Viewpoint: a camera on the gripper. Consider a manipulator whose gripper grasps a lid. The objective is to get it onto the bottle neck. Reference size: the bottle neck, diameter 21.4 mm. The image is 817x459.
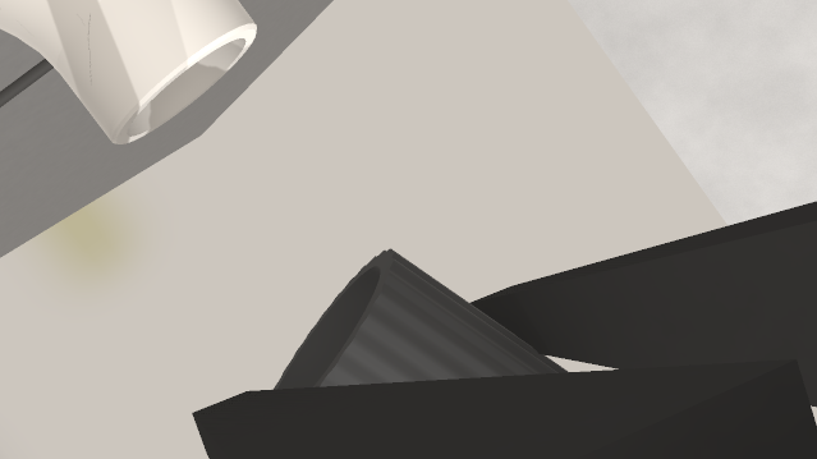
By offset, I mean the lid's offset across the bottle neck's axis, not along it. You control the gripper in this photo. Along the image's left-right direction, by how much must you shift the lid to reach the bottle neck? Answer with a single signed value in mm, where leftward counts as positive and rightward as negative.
-5.5 mm

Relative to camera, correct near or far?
Far

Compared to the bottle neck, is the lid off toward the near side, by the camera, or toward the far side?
Toward the near side, 1.5 mm.

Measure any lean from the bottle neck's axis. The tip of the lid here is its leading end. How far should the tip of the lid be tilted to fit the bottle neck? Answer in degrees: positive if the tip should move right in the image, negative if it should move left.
+18°

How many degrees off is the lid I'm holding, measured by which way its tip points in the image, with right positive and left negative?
-18°

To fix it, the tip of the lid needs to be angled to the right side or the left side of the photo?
It needs to be angled to the right side.
